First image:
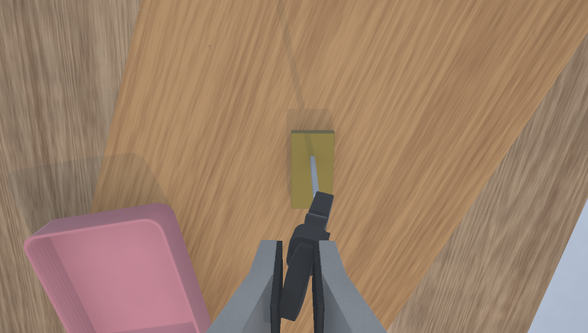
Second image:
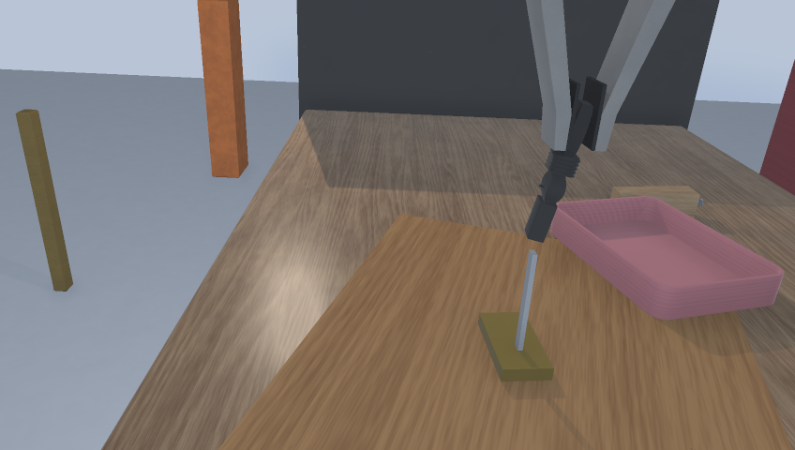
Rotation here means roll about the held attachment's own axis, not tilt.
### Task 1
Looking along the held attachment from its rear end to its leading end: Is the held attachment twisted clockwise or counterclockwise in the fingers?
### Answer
Clockwise
